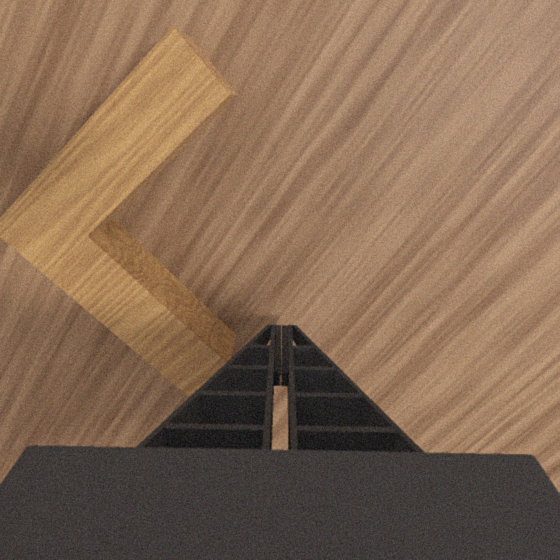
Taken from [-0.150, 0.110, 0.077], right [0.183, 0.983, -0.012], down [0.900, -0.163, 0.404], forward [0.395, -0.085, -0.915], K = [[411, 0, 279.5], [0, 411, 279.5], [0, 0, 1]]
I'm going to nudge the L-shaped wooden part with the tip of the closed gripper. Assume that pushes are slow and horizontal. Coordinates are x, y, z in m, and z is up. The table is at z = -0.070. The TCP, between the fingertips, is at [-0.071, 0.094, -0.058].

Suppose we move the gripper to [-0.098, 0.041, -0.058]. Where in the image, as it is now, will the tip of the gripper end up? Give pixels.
[125, 290]

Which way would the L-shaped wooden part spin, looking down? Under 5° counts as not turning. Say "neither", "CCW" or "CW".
CW

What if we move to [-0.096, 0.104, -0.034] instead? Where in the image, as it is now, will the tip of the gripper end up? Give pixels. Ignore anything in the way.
[298, 296]

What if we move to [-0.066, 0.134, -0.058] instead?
[387, 325]

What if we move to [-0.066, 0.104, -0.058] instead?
[309, 338]
